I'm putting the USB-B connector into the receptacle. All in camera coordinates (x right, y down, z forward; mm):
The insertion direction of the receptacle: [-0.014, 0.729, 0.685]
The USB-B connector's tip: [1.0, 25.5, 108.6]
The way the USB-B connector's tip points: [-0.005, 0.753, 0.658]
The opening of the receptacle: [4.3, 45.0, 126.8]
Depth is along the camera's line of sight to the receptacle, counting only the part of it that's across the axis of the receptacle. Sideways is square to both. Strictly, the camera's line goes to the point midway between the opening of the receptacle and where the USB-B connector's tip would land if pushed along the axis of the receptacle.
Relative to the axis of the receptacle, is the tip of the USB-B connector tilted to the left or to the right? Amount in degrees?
right, 0.6°

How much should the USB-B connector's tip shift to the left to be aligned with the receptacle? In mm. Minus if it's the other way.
-3.6

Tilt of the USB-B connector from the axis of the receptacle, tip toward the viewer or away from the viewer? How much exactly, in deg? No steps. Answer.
toward, 2.1°
